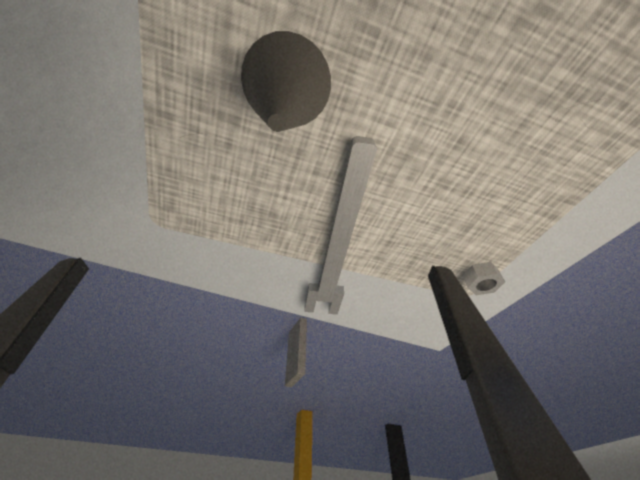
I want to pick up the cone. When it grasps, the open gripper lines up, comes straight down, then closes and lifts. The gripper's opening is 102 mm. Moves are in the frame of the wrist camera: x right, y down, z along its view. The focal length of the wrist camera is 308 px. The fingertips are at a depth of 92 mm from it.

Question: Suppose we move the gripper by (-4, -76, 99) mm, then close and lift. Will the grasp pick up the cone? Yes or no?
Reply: No

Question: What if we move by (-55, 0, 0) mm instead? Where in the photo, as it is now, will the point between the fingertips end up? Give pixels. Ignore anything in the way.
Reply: (76, 266)

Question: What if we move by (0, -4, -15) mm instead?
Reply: (247, 254)

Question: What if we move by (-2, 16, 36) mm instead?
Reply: (273, 298)

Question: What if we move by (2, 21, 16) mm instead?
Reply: (273, 323)

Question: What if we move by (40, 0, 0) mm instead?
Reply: (392, 266)

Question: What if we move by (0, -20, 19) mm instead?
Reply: (270, 206)

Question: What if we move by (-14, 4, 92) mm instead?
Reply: (266, 260)

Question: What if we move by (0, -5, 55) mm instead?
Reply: (282, 246)
